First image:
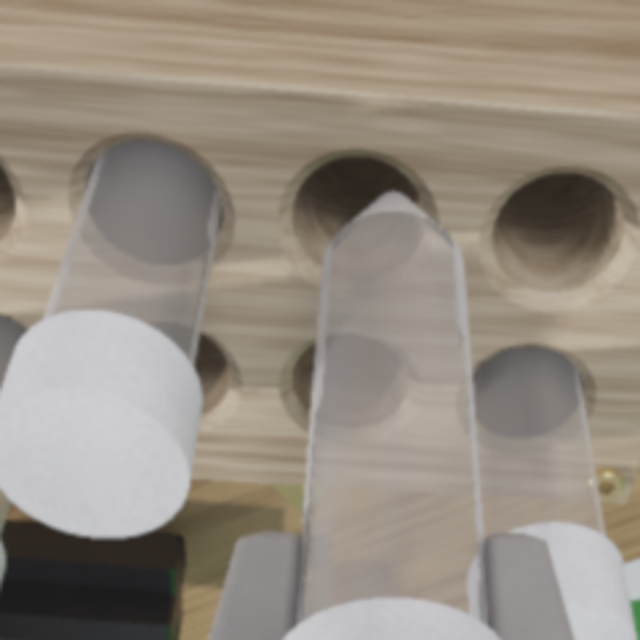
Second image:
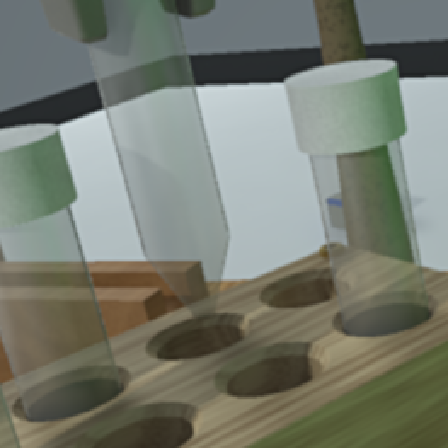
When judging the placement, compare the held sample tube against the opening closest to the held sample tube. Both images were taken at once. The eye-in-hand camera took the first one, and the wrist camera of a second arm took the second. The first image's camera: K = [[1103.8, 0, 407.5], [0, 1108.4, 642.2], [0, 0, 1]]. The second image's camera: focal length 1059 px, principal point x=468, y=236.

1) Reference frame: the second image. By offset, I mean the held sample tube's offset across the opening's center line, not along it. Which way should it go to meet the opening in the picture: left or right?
Left

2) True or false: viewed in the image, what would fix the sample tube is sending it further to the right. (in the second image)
False

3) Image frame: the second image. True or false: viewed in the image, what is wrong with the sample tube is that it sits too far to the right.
True

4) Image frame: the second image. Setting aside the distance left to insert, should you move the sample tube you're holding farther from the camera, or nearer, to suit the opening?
Nearer

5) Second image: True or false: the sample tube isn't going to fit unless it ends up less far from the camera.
True
